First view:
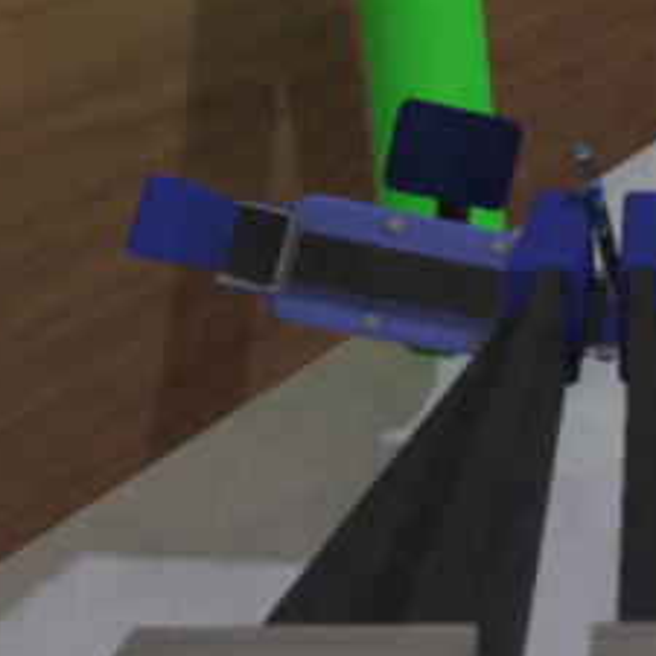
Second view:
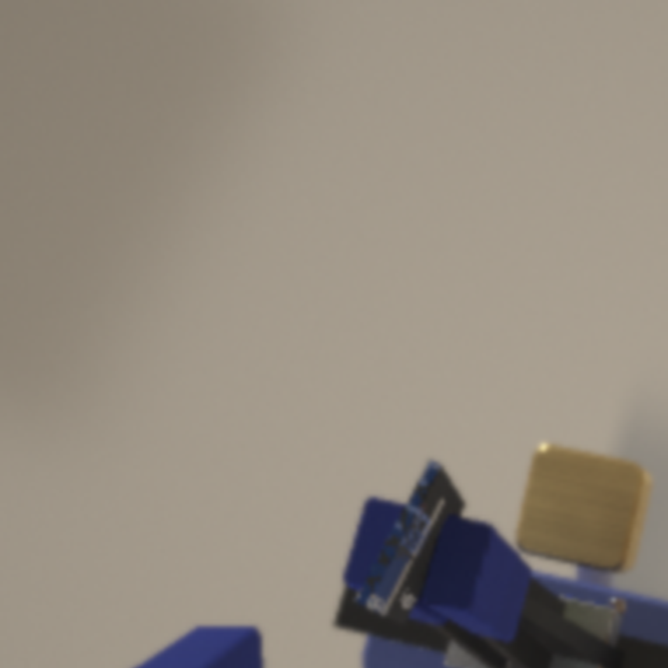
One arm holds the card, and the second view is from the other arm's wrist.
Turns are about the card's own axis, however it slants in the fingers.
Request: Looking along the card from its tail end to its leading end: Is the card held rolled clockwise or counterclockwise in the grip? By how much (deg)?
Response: Counterclockwise, 12°
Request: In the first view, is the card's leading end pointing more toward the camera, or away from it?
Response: Away
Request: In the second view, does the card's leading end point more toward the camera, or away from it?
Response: Toward
